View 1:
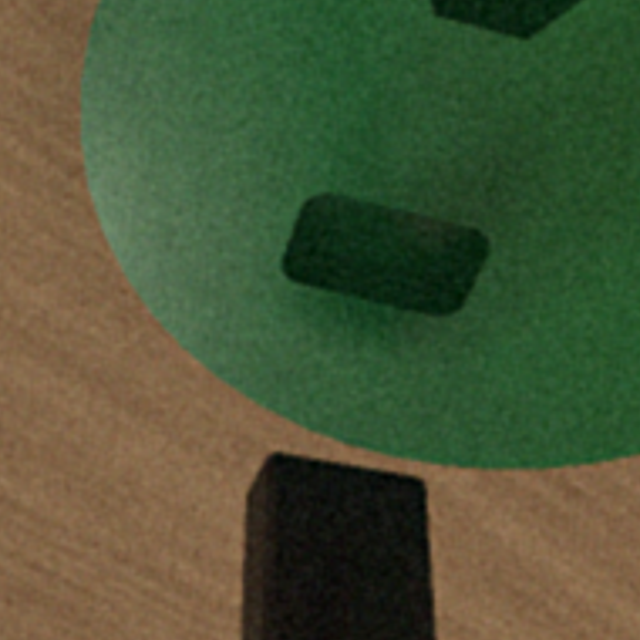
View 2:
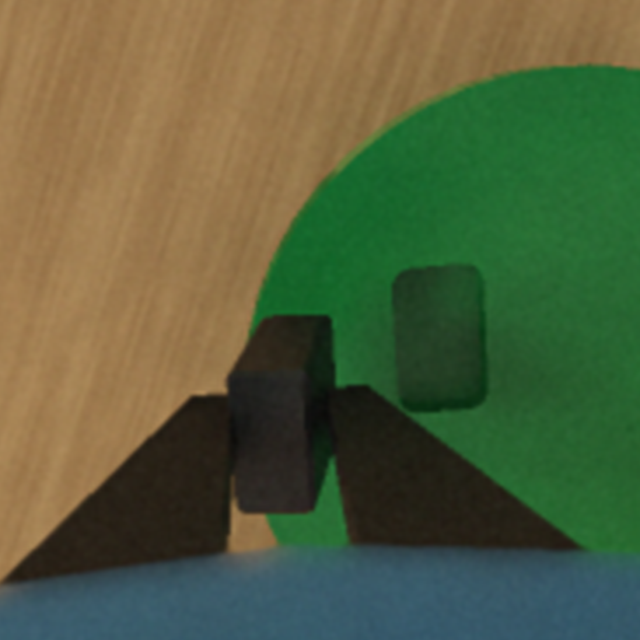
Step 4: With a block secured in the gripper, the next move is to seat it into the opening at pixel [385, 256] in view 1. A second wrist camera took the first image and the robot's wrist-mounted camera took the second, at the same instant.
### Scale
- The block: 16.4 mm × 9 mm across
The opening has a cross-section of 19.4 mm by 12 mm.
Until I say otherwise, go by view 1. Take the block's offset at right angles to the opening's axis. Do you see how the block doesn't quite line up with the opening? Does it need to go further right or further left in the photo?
It needs to go further right.
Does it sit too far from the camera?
Yes.
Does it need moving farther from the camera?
No.
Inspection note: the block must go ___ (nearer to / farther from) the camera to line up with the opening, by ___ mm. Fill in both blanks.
Nearer to, 18.1 mm
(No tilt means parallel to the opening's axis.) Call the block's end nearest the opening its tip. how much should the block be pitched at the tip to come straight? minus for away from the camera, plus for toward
-10°
